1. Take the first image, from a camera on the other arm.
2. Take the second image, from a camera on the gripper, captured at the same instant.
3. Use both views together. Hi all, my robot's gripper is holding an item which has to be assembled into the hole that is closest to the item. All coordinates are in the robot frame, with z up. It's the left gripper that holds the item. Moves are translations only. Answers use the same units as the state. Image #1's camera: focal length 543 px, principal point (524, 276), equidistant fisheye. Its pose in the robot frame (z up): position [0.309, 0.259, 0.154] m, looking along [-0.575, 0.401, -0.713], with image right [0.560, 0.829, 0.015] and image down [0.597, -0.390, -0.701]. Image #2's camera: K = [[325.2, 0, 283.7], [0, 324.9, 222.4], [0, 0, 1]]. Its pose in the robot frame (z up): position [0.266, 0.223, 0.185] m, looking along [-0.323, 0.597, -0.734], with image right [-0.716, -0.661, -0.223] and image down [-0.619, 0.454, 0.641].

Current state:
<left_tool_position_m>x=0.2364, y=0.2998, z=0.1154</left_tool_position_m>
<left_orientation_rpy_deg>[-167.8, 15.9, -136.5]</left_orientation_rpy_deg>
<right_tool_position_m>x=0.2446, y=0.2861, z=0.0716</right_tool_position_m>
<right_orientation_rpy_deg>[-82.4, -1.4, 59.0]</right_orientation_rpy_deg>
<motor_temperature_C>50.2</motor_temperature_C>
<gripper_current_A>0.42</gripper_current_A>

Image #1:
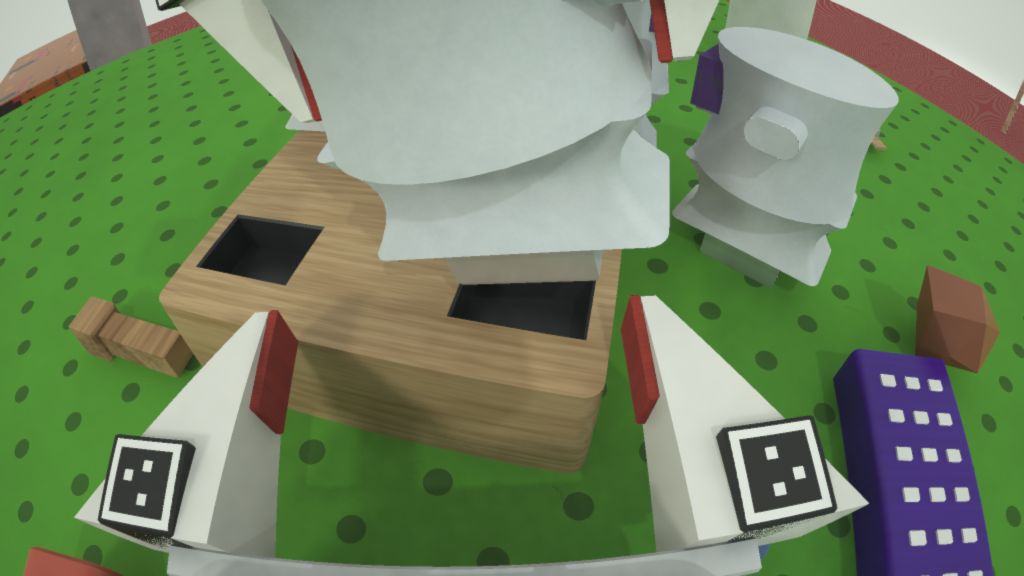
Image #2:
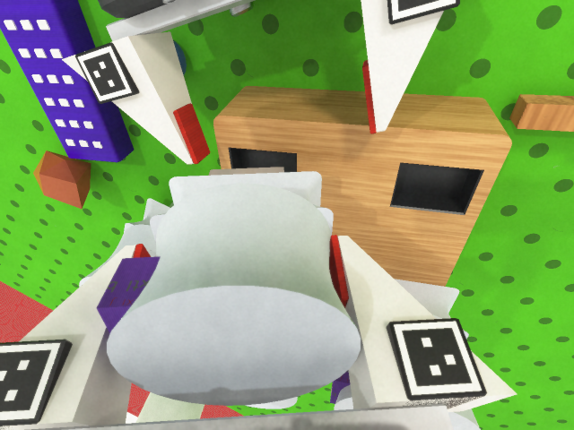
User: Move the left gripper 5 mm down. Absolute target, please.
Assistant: x=0.2364, y=0.2998, z=0.1104
